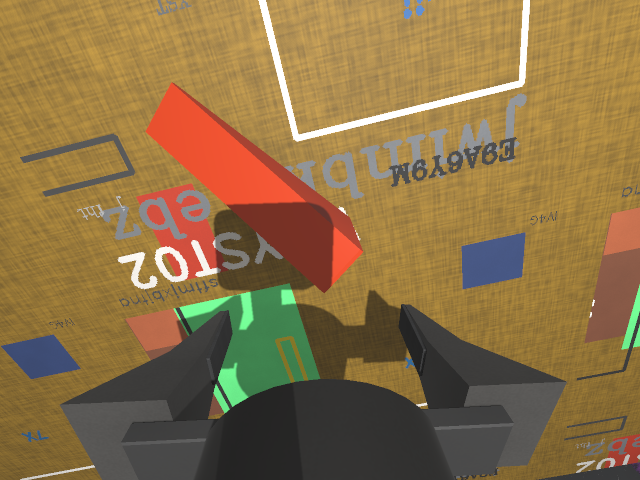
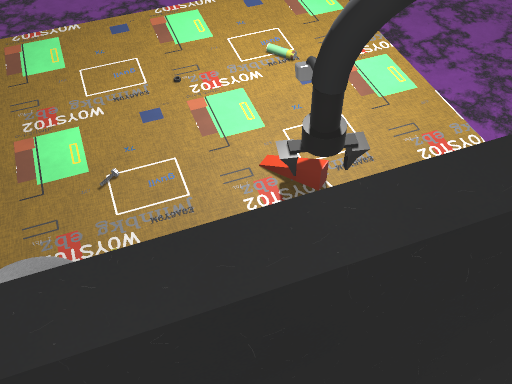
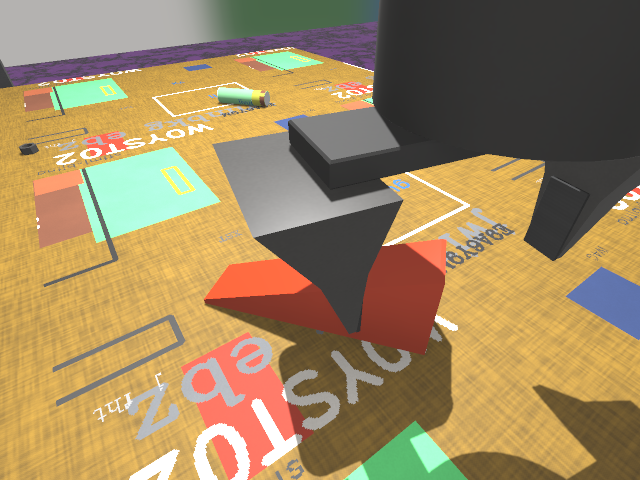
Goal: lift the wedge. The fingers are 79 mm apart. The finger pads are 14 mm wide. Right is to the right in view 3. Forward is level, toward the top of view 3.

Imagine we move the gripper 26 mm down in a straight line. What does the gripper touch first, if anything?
Nothing
